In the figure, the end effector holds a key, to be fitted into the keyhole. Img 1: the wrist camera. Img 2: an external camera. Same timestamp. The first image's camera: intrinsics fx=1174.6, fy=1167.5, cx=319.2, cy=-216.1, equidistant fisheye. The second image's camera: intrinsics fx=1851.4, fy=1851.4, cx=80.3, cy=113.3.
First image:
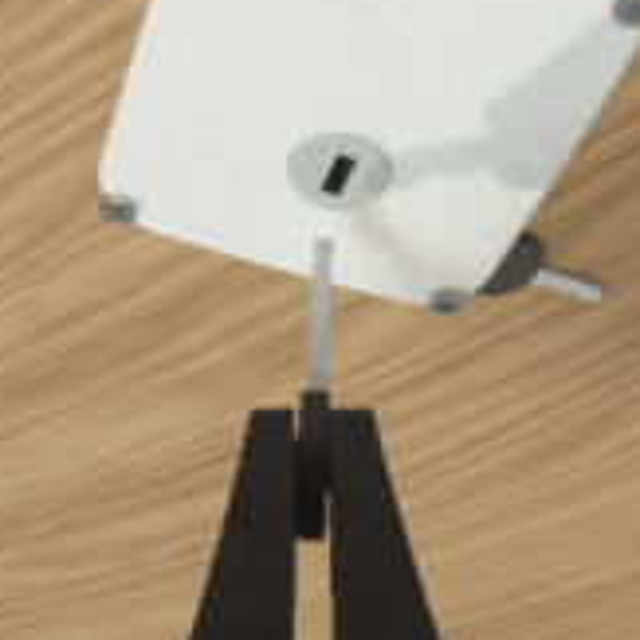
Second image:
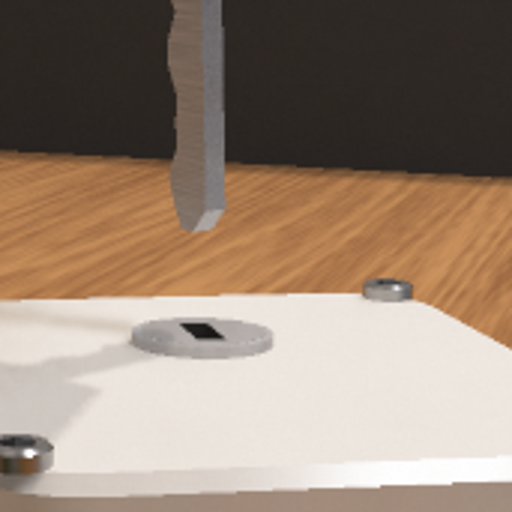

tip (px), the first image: [324, 242]
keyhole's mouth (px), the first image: [338, 175]
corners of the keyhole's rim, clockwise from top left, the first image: [338, 153], [358, 159], [339, 196], [319, 190]
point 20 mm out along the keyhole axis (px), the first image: [328, 266]
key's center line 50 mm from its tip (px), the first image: [310, 514]
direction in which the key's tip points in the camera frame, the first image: [0.04, -0.42, 0.91]
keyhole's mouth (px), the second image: [202, 331]
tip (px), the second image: [196, 229]
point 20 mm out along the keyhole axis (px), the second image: [205, 166]
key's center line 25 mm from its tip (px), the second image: [192, 23]
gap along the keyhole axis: 11.8 mm
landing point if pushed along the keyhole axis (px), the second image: [194, 324]
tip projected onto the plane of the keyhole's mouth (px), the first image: [330, 190]
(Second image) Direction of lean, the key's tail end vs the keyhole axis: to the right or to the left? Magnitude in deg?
left, 2.1°
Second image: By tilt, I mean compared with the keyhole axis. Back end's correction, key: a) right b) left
a
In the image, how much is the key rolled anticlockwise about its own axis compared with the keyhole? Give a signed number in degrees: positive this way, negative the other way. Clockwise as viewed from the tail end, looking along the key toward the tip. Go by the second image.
18.0
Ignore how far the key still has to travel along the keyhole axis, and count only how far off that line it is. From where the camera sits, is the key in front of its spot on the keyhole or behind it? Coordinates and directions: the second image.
behind
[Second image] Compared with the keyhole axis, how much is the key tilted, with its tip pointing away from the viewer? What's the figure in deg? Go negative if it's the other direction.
2.4
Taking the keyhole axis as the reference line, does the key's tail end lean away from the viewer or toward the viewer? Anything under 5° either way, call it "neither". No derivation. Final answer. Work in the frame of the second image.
neither
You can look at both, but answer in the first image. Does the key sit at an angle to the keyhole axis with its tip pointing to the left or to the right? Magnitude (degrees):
left, 3.0°
